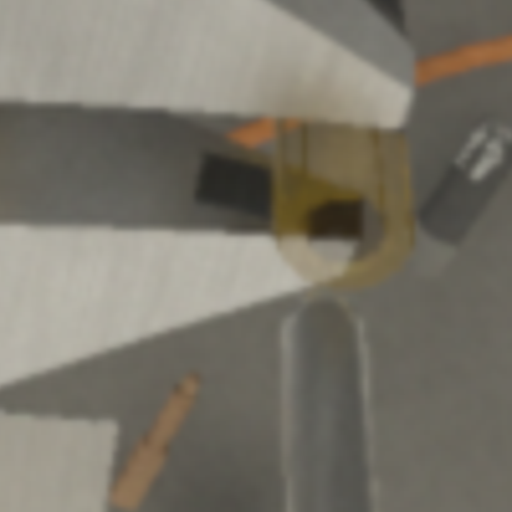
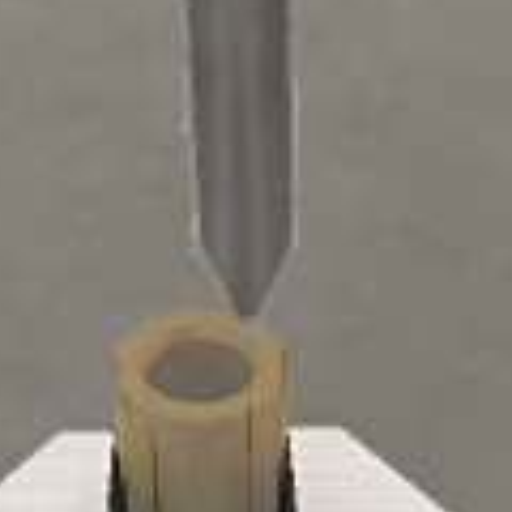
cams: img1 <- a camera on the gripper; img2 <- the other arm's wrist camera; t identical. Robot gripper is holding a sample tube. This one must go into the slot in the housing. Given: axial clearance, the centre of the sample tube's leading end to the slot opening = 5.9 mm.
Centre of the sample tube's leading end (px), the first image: (321, 291)
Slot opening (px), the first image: (345, 235)
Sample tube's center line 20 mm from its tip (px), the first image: (326, 402)
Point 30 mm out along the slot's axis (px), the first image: (353, 407)
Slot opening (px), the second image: (200, 362)
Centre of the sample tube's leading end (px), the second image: (248, 319)
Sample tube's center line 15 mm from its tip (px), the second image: (243, 166)
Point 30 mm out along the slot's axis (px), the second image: (196, 52)
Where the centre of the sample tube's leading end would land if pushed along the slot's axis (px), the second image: (247, 373)
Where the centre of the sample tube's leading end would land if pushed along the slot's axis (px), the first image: (320, 260)
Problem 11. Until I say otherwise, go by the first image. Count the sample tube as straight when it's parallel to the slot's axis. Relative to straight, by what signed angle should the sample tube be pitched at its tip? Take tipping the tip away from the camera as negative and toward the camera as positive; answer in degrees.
+2.0°
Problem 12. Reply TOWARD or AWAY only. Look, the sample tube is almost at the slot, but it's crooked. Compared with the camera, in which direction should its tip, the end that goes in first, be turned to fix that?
TOWARD
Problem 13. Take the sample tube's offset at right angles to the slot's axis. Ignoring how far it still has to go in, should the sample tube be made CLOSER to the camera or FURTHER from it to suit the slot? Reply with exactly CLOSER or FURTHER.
CLOSER
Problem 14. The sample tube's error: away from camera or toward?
Away from the camera.
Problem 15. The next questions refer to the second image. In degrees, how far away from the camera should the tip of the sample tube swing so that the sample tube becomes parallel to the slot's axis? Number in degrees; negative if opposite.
-0.2
